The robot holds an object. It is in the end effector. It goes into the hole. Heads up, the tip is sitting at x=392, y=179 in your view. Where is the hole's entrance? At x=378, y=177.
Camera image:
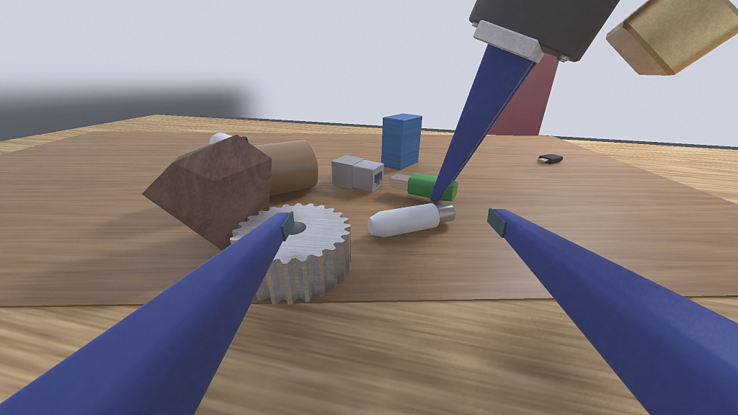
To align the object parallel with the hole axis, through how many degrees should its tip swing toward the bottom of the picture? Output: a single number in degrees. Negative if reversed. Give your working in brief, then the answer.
Tip at x=392, y=179
30 mm back along its center line: x=431, y=186
If it were straight, that would be at x=430, y=187
The difference has a component of 0.9 px toward the top of the picture
At about 1.41 px/mm, that's 0.9 / 1.41 = 0.6 mm
Its back end leans asin(0.6 / 30) = 1° that way, so its tip points toward the bottom of the picture
=> -1
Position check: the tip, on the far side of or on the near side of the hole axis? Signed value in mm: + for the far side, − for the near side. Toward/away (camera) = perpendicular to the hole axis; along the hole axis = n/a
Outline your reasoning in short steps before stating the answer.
Tip at x=392, y=179, hole at x=378, y=177
Gap along the axis ≈ 12.0 mm
Pushed straight in, it lands at x=378, y=176
Its miss has a component of 0.4 px to the far side
Scale that way ≈ 0.55 px/mm
Offset = 0.4 / 0.55 = 0.7 mm
=> +0.7
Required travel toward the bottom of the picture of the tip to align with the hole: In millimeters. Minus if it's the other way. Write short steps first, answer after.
Tip at x=392, y=179, hole at x=378, y=177
Gap along the axis ≈ 12.0 mm
Pushed straight in, it lands at x=378, y=176
Its miss has a component of 1.1 px toward the top of the picture
Scale that way ≈ 1.3 px/mm
Offset = 1.1 / 1.3 = 0.8 mm
=> +0.8
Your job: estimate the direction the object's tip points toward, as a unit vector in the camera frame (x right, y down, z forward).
[-0.87, -0.21, 0.44]
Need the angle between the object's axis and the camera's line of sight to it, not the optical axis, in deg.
67
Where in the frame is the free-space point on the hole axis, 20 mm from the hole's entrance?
x=401, y=182
